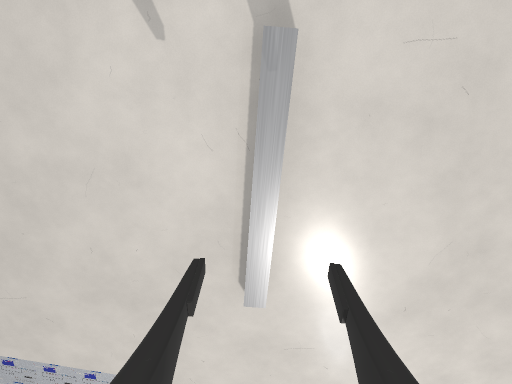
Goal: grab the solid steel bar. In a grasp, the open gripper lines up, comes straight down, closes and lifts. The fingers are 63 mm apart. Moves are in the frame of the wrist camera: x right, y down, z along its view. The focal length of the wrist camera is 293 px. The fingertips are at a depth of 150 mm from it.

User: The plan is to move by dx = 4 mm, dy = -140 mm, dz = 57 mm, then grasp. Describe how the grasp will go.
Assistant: It swings in the fingers, since they grip too far from its center of mass.

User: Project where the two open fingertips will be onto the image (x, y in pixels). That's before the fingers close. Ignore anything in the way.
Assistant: [225, 46] and [314, 48]

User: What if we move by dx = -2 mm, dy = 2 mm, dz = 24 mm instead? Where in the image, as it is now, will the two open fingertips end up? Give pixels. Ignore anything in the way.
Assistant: [209, 257] and [315, 261]

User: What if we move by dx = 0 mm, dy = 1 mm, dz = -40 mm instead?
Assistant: [187, 292] and [355, 299]

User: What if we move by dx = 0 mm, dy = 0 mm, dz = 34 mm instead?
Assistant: [214, 251] and [315, 255]

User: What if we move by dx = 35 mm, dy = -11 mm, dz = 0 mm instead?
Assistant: [272, 243] and [396, 248]

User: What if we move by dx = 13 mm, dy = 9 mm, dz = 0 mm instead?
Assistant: [231, 281] and [354, 286]

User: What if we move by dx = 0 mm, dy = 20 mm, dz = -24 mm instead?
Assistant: [195, 325] and [342, 332]

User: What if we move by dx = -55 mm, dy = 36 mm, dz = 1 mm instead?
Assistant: [100, 333] and [221, 339]
